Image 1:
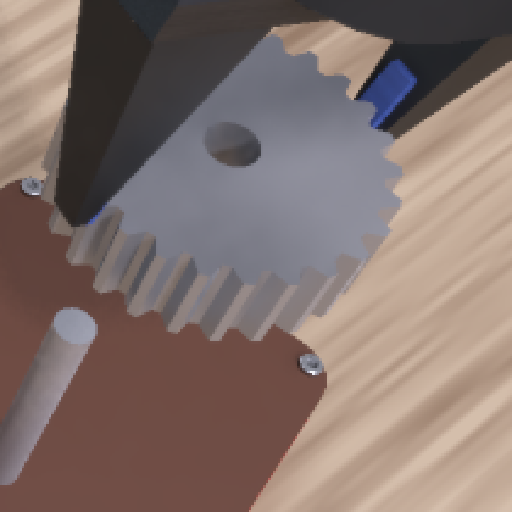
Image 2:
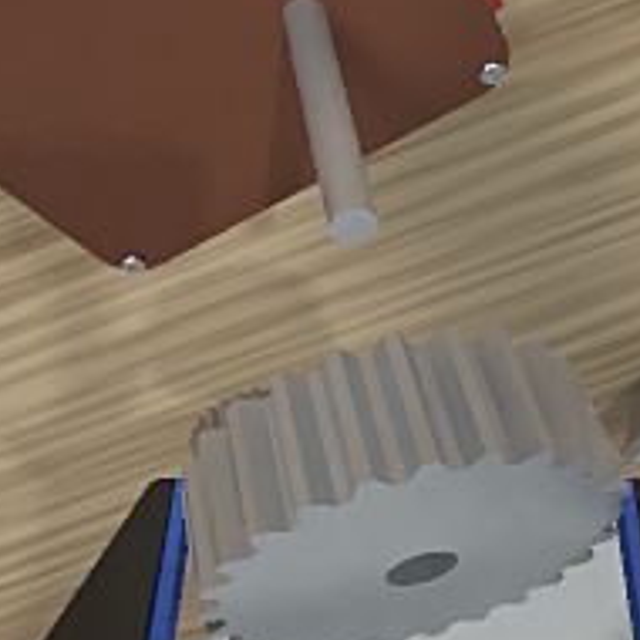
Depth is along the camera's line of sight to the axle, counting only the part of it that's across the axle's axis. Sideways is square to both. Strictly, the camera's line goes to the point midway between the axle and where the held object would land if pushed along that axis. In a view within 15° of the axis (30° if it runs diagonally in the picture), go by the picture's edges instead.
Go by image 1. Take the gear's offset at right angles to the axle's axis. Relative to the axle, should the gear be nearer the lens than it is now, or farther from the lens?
Farther
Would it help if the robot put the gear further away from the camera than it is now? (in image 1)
Yes
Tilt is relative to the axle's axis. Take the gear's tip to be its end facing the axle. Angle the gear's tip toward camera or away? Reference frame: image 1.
toward
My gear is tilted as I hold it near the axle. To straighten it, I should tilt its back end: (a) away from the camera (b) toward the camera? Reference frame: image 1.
a
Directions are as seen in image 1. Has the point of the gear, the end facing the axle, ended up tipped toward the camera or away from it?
Away from it
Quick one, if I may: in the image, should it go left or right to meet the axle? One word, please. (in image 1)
left
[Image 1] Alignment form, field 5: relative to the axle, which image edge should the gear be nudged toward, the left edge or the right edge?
Left edge
